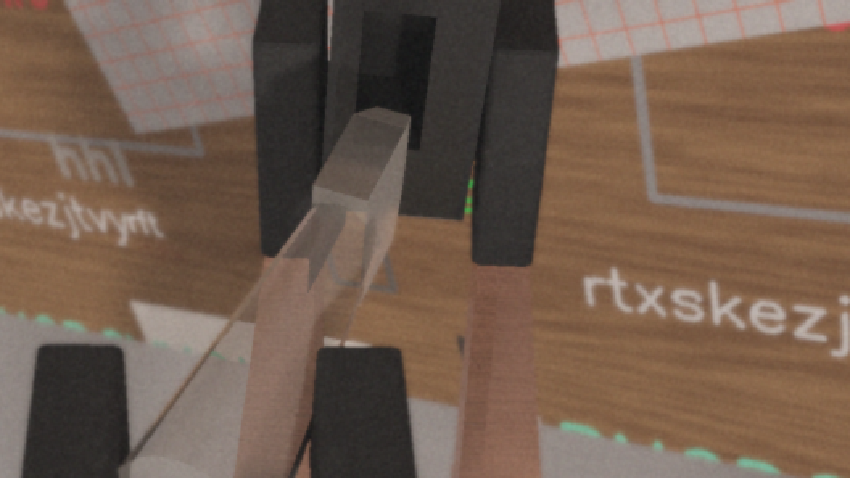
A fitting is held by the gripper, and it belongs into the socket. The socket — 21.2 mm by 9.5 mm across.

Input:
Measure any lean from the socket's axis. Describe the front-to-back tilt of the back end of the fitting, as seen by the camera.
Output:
Leaning away from the camera

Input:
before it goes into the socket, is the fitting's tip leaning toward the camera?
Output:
yes

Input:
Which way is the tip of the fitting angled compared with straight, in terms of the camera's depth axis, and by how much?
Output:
Toward the camera, 3°

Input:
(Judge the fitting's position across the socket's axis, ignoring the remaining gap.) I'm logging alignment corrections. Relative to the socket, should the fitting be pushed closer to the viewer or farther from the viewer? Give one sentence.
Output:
It should be pushed closer to the viewer.

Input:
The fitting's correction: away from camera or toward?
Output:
Toward the camera.

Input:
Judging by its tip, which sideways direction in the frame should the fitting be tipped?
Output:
Left

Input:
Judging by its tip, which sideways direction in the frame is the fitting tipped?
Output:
Right

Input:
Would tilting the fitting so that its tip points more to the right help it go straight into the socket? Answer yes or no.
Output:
no
